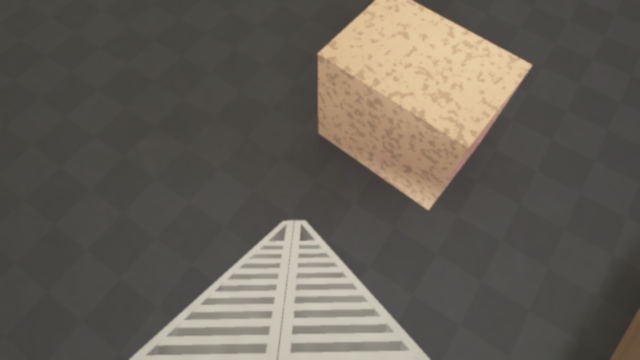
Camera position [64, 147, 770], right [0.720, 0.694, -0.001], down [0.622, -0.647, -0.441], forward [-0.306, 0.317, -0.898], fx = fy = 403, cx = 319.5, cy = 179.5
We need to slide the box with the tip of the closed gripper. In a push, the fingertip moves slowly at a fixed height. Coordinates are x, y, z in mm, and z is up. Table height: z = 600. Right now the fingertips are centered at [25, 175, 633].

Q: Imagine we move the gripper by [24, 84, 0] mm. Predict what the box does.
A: It slides, and turns counterclockwise by about 40° (seen from above).
